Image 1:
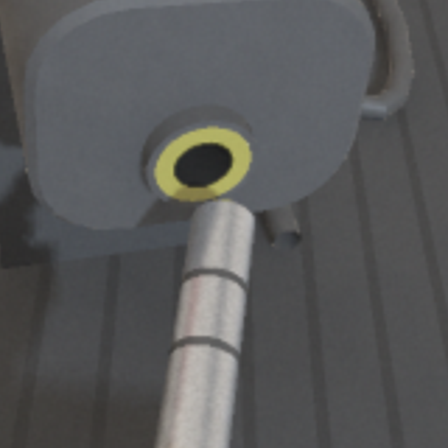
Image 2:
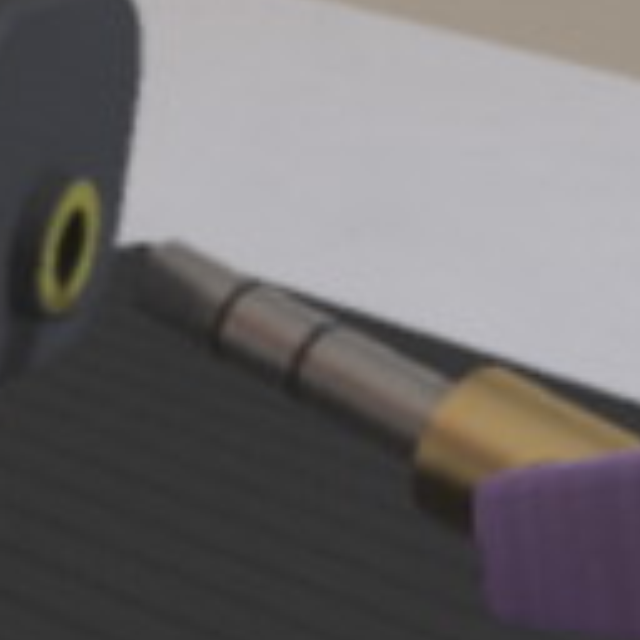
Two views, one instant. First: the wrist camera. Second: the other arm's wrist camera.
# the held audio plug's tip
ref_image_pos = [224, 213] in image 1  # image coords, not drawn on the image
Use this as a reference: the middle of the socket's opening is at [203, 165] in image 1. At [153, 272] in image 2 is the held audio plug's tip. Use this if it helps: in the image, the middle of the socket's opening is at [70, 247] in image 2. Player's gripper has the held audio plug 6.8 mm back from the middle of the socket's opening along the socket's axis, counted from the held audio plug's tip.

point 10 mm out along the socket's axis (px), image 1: [228, 233]
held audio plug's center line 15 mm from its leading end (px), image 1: [206, 340]
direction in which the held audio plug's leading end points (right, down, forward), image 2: [-0.72, -0.40, 0.57]
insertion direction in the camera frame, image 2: [-0.92, -0.23, 0.31]
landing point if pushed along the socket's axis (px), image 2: [72, 252]
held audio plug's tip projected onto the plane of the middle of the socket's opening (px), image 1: [207, 168]
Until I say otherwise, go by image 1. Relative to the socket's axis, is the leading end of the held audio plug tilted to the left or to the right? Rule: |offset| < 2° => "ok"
right
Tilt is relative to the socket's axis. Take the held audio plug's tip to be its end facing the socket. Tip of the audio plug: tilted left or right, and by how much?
Right by 21.7°
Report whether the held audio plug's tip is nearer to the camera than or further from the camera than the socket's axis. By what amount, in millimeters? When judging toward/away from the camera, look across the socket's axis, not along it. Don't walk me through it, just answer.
0.7 mm further
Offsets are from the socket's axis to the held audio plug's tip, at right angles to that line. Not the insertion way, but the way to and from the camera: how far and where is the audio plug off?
0.7 mm too far from the camera
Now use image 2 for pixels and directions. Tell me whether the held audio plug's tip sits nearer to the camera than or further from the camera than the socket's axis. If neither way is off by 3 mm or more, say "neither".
neither
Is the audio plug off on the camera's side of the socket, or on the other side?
the other side
